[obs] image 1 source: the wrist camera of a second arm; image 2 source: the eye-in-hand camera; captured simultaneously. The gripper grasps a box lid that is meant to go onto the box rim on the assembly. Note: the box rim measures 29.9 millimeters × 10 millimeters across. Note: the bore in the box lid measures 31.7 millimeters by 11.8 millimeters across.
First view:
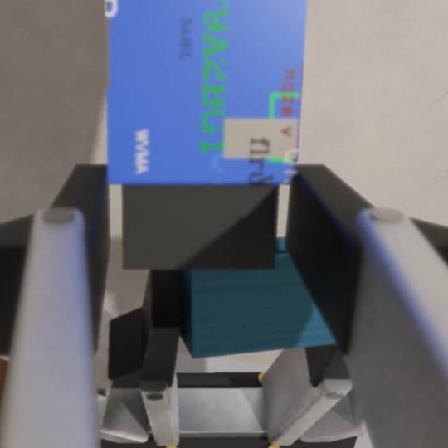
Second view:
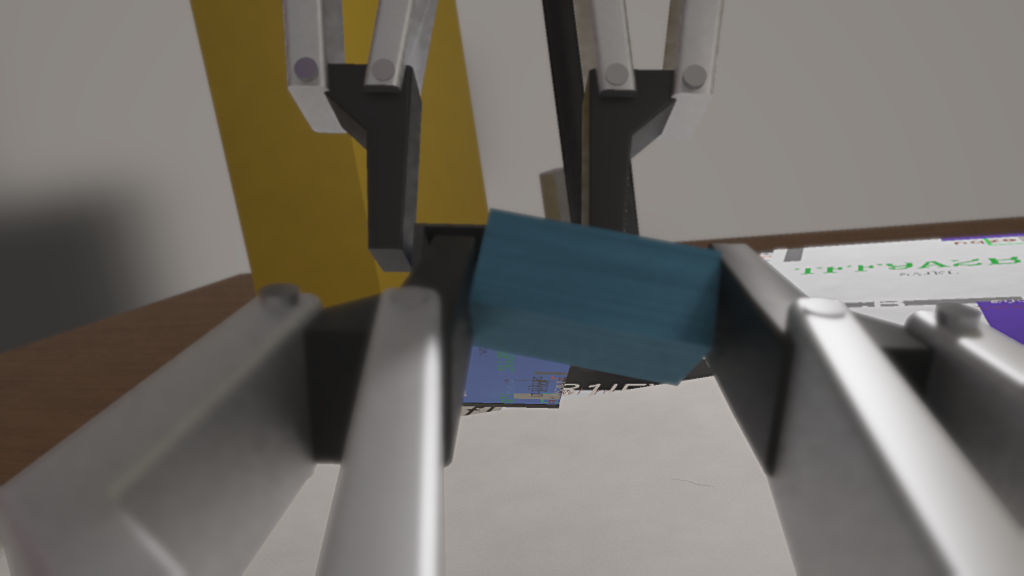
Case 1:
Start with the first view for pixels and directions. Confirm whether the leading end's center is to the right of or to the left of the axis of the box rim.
Right
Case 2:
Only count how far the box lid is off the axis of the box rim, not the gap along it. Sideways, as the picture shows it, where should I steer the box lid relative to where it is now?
Further left
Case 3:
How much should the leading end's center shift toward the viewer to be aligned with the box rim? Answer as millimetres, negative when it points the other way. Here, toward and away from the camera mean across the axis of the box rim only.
16.4
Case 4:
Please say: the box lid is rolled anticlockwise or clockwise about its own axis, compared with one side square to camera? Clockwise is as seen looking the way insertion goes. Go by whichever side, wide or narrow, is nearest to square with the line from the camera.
Clockwise
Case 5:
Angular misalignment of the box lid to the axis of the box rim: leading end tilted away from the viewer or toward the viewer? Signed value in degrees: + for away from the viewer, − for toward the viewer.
1.5
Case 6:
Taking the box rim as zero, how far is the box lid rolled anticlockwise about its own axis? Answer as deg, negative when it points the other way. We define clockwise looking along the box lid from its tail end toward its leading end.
-9.6
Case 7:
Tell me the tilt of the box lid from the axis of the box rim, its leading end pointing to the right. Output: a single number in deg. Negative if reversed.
-2.2
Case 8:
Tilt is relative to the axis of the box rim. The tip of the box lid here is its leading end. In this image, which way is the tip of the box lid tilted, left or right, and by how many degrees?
Left, 2.2 degrees
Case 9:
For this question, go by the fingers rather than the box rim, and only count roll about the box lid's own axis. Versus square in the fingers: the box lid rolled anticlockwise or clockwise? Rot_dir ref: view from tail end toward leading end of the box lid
Clockwise
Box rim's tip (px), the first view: (196, 261)
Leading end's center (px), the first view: (258, 247)
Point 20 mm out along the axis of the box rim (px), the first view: (194, 351)
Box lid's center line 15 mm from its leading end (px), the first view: (258, 310)
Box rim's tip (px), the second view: (494, 249)
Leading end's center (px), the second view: (580, 324)
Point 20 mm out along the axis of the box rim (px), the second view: (491, 199)
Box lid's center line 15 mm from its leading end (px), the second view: (591, 292)
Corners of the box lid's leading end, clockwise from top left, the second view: (489, 265), (686, 302), (676, 386), (471, 346)
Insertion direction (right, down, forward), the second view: [0.00, 0.35, 0.94]
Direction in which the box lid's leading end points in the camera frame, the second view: [-0.03, 0.37, 0.93]
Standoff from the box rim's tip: 1.4 mm
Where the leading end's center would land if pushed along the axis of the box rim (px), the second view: (579, 326)
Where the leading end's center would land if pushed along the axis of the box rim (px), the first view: (259, 241)
